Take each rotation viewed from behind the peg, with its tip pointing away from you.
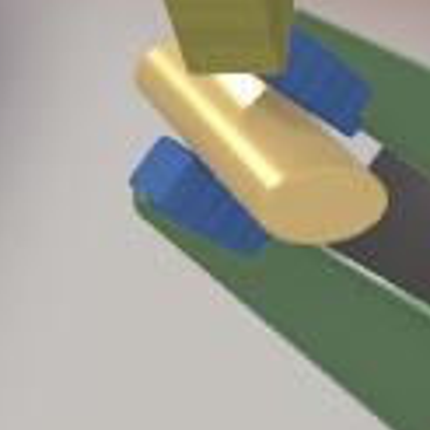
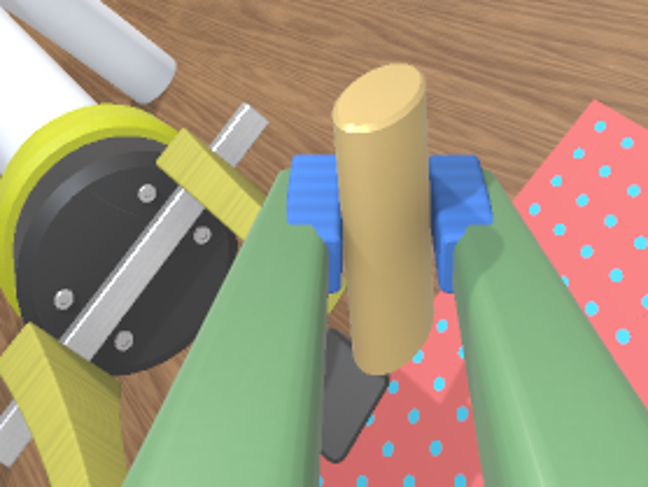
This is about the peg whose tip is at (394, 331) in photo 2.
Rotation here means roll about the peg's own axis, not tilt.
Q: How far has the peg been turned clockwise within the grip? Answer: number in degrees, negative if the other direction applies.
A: +30
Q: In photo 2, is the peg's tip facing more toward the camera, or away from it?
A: away
